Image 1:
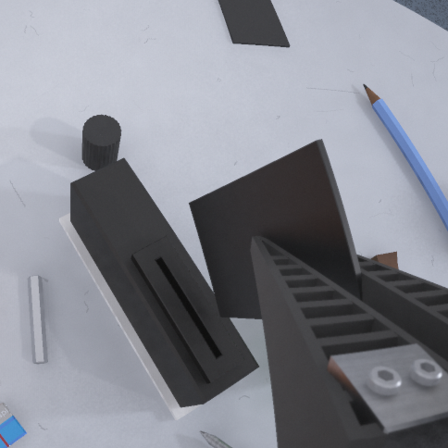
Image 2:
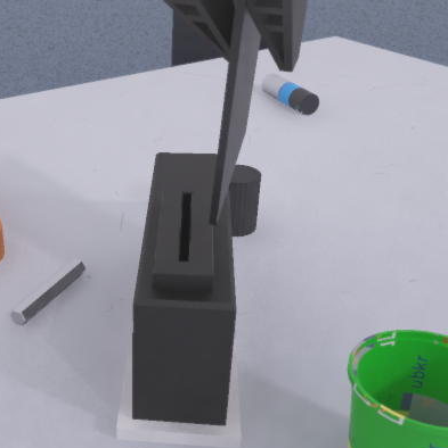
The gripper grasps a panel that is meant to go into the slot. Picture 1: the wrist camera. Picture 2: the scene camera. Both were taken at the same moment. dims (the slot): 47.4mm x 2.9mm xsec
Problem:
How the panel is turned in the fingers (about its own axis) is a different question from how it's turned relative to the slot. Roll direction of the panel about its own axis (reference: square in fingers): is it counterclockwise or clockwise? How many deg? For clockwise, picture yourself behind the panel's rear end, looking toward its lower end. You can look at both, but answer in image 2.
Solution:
Counterclockwise, 16°

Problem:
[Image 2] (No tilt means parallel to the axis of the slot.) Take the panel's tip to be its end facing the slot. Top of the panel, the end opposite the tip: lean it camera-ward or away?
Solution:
Away

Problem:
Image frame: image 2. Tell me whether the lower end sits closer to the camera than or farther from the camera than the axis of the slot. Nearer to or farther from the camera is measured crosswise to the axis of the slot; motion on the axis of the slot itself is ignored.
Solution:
Farther

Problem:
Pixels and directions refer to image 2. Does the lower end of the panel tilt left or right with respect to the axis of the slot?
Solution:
Left

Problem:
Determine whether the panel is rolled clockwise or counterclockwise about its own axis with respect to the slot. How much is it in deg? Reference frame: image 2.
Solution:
Clockwise, 12°
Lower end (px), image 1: [207, 259]
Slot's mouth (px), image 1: [189, 306]
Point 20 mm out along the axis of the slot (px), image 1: [201, 293]
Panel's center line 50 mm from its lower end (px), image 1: [278, 245]
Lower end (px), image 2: [228, 175]
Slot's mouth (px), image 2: [185, 223]
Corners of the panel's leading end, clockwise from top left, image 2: [239, 131], [245, 132], [216, 226], [208, 224]
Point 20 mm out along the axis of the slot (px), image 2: [188, 165]
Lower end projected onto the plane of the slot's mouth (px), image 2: [225, 209]
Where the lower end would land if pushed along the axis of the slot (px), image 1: [199, 268]

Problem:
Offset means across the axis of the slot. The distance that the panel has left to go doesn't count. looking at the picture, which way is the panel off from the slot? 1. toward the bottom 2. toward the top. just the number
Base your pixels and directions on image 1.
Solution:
2

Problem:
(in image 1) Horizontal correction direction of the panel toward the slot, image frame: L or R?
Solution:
L
